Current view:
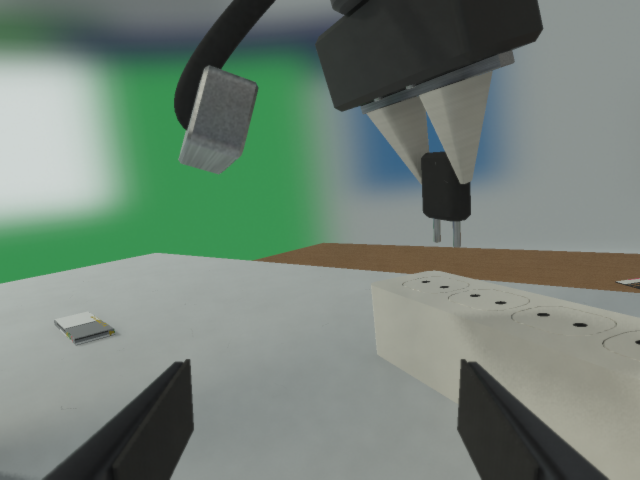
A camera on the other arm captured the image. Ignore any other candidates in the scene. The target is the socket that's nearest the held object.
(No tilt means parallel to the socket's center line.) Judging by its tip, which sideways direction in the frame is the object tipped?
Left
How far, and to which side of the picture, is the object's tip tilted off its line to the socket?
2.1° to the left
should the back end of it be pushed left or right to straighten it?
left
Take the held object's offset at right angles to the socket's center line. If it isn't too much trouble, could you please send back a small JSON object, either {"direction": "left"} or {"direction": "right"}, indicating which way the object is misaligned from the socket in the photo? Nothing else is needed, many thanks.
{"direction": "right"}
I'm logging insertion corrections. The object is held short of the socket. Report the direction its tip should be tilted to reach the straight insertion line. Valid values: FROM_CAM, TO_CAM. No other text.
TO_CAM
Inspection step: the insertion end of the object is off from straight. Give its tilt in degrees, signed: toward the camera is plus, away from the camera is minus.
-2.4°
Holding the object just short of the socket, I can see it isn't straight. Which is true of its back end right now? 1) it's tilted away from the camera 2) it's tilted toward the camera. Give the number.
2
